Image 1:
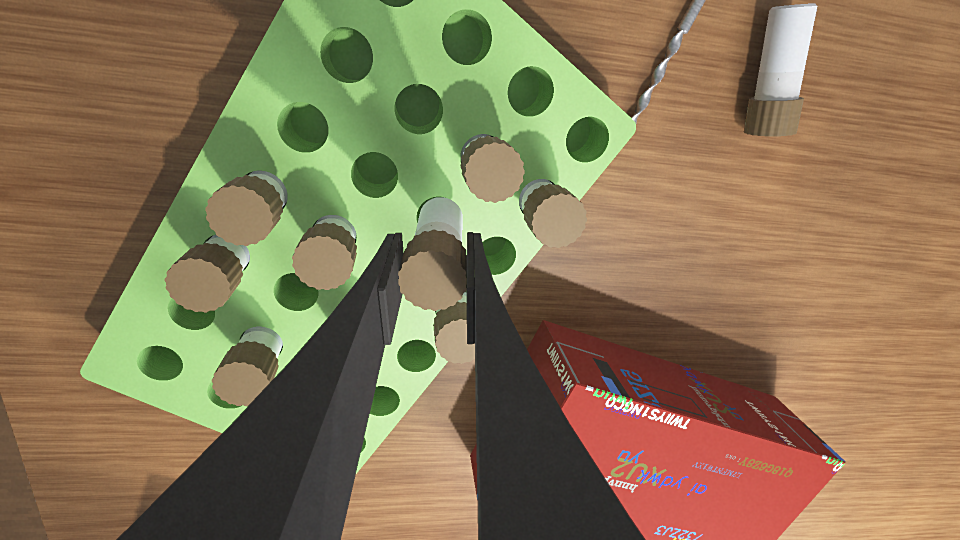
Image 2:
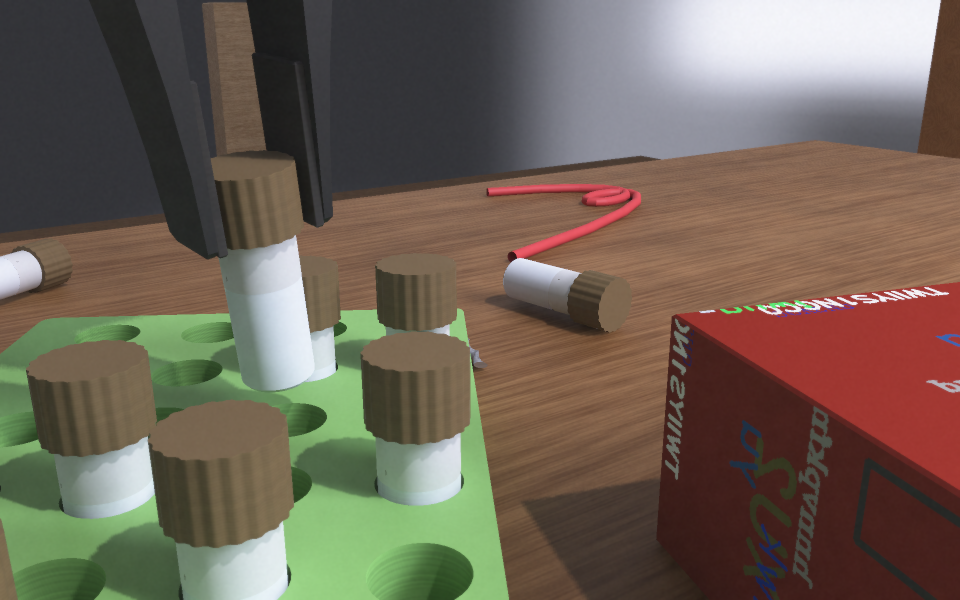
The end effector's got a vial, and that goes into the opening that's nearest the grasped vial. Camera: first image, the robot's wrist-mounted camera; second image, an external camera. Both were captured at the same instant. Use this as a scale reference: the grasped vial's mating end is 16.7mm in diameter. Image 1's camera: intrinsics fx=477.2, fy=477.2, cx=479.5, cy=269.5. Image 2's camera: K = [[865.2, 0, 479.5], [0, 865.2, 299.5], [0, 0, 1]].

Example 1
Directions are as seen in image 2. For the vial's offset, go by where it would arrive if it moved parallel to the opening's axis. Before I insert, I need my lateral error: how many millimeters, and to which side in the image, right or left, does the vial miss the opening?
1.1 mm, left
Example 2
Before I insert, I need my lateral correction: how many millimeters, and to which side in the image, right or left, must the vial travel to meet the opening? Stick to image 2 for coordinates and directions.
1.1 mm, right
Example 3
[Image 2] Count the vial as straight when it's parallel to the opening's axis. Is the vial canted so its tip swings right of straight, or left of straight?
Right
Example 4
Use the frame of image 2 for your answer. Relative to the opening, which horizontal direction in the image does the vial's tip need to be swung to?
Left
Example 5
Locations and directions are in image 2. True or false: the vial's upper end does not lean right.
true
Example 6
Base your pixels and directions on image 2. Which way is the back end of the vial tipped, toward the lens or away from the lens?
Toward the lens
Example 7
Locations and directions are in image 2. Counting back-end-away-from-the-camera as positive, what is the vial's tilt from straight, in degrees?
-7.2 degrees
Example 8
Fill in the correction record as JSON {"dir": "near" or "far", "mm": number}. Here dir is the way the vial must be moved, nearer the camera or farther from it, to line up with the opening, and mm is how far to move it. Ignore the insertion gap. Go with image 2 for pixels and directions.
{"dir": "near", "mm": 3.5}
